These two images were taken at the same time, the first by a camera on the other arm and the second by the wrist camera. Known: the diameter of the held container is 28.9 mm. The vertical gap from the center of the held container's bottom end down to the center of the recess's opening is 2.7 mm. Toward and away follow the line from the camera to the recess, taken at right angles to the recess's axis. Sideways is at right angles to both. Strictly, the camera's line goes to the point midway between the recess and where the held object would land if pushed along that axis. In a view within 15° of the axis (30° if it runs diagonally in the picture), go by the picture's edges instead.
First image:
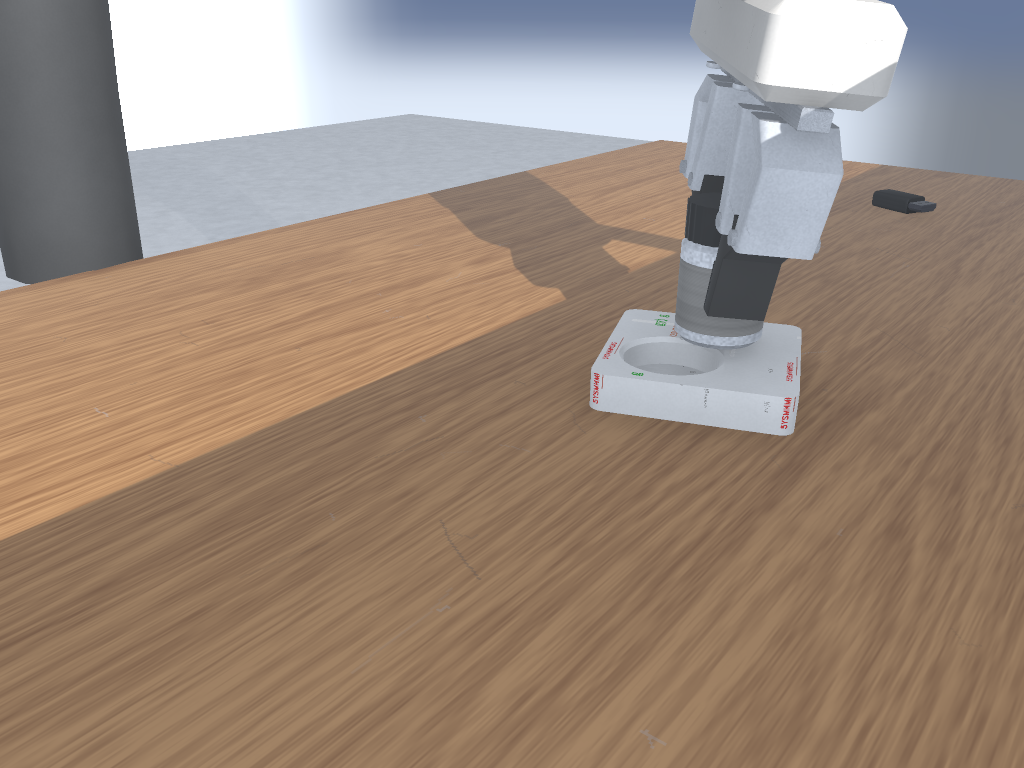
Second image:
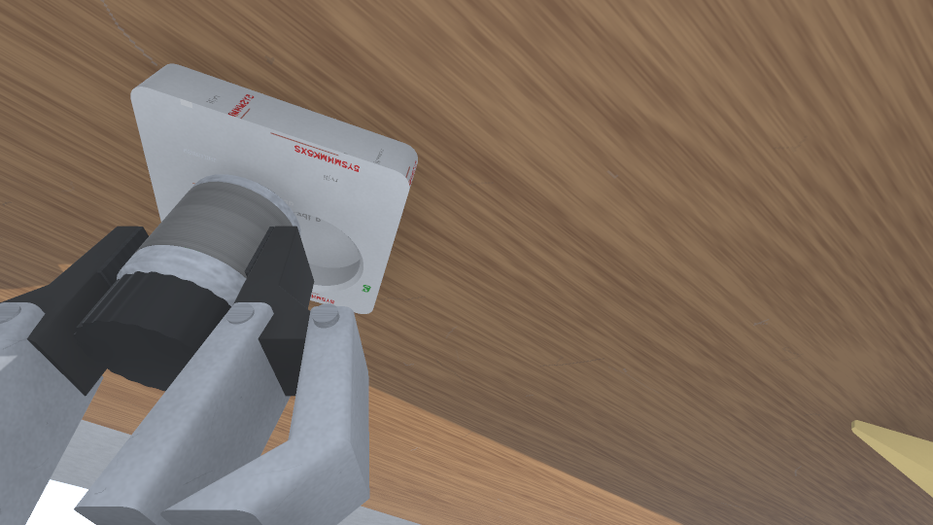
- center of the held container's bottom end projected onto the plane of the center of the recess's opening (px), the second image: (254, 208)

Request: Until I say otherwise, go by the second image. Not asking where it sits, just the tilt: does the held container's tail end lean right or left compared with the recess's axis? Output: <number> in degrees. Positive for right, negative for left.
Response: 0

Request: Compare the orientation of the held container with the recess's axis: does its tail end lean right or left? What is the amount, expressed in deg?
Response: 0 degrees

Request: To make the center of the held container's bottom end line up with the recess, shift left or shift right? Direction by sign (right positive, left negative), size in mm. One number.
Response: +19
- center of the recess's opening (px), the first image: (671, 354)
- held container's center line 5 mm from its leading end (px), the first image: (718, 322)

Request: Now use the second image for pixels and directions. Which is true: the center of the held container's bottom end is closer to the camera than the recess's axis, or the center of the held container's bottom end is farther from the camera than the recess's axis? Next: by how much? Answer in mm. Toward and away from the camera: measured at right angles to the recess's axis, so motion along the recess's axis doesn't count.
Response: closer, 8 mm

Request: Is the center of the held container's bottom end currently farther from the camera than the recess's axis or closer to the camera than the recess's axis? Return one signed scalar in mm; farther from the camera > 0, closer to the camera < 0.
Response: -8
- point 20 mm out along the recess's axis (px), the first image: (676, 296)
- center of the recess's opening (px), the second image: (307, 255)
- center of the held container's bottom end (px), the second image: (250, 214)
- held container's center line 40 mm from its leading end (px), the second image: (167, 337)
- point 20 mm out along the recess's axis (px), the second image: (282, 307)
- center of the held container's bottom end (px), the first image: (717, 335)
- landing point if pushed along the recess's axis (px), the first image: (716, 343)
